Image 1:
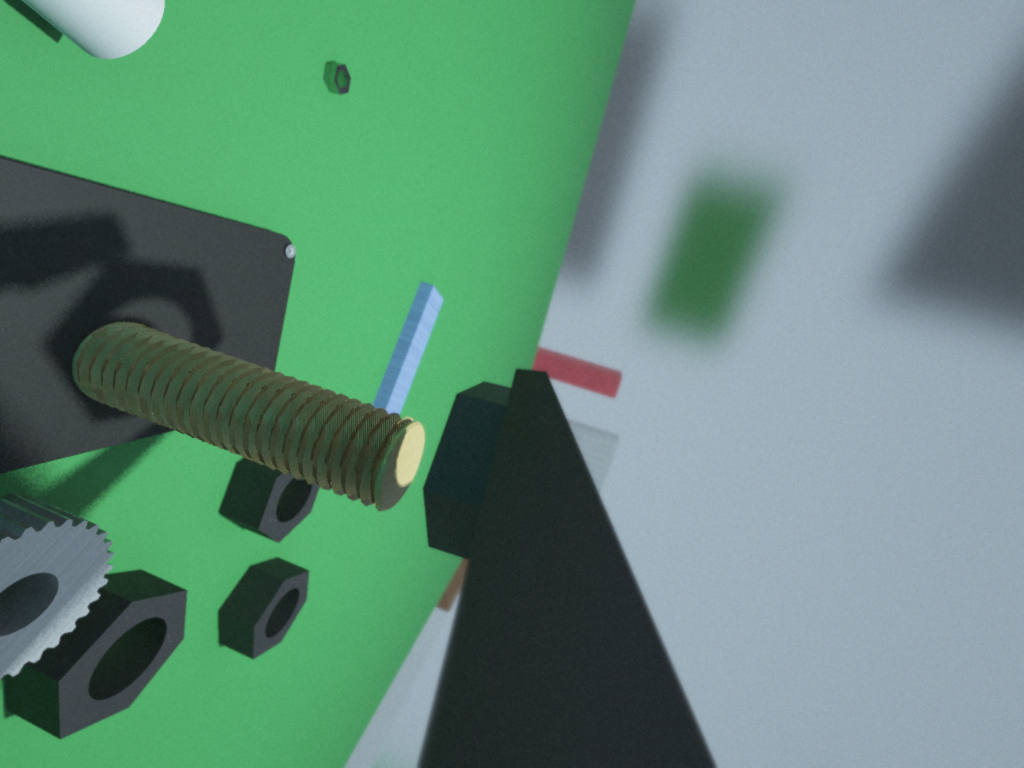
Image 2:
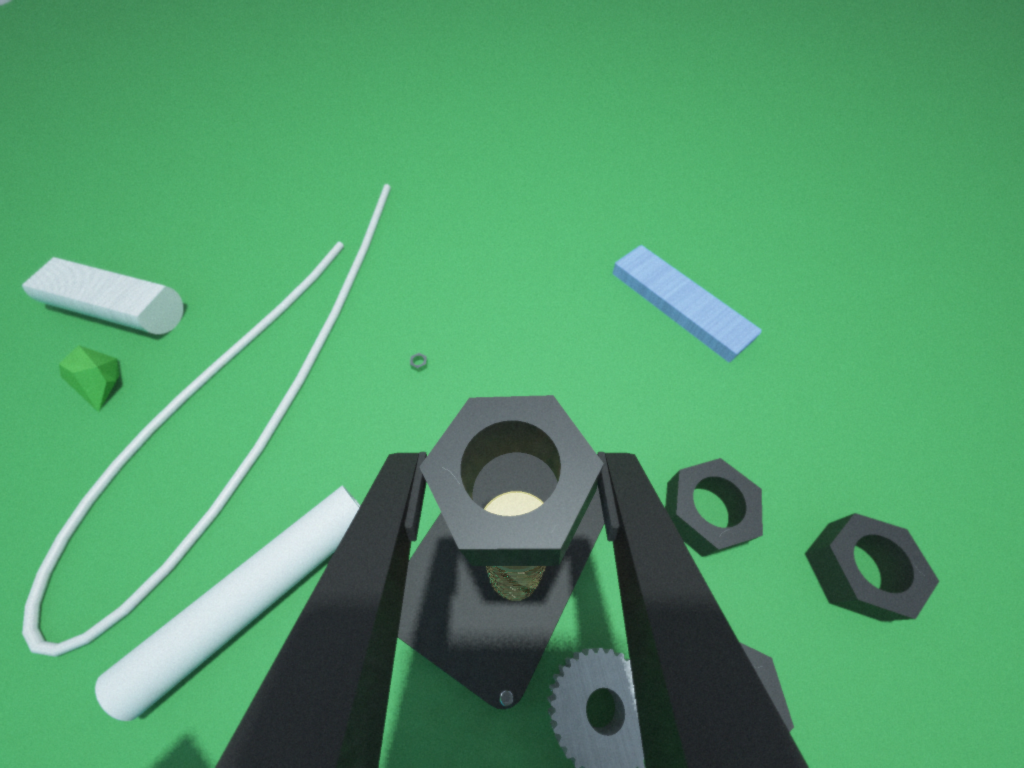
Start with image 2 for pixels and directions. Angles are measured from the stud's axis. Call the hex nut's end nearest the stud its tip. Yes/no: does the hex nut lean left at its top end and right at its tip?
yes

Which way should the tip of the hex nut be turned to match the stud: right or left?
Left

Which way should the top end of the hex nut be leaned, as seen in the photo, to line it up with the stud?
Right

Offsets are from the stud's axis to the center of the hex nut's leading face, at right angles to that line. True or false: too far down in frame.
False

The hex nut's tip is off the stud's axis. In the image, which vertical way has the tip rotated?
Down

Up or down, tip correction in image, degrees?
Up 2°

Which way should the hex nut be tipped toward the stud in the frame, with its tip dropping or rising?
rising
